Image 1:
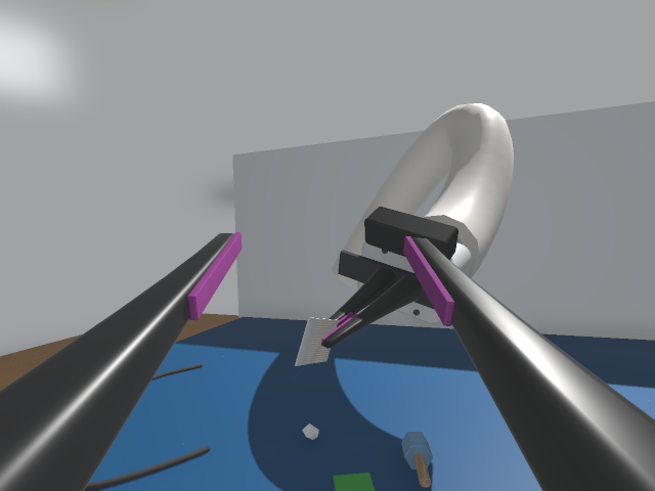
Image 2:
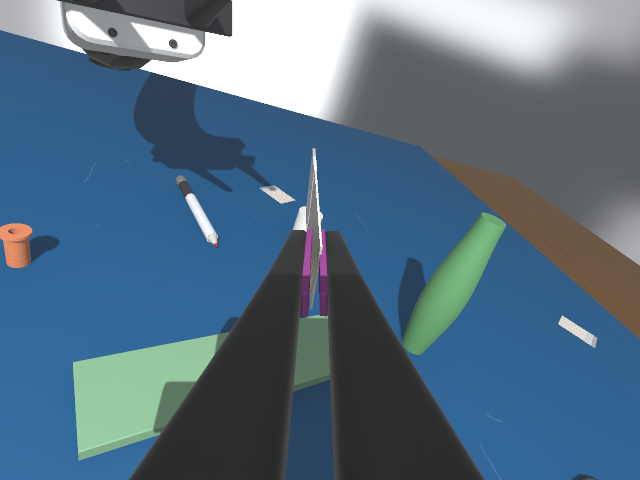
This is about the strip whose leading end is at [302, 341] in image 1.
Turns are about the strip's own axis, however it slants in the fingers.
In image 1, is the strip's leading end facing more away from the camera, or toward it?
toward
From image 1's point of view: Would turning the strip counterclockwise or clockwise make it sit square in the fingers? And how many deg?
clockwise, 5°
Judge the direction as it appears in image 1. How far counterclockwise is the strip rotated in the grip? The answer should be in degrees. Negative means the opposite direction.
5
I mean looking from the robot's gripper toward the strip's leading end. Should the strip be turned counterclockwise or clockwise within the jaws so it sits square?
counterclockwise
